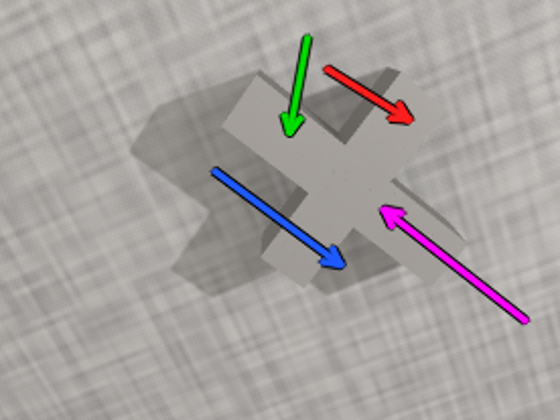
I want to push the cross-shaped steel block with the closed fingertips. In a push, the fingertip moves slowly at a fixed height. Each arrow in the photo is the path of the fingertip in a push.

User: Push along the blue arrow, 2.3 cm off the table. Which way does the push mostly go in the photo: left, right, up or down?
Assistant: right

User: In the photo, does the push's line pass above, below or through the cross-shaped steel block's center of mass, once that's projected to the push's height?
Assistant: Below it

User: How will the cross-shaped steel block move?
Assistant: It slides, and turns counterclockwise by about 45° (seen from above).
